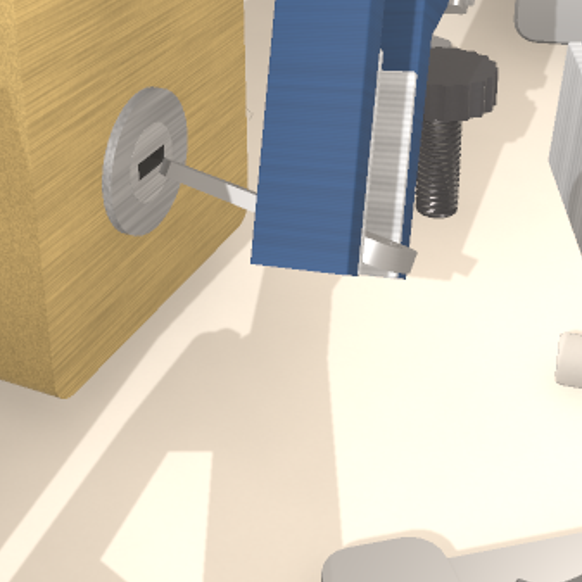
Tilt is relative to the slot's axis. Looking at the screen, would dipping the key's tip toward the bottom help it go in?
Yes
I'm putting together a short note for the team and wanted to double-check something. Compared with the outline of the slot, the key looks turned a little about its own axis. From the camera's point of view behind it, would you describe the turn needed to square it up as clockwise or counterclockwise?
Counterclockwise
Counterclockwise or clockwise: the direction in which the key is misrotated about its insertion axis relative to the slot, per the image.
clockwise
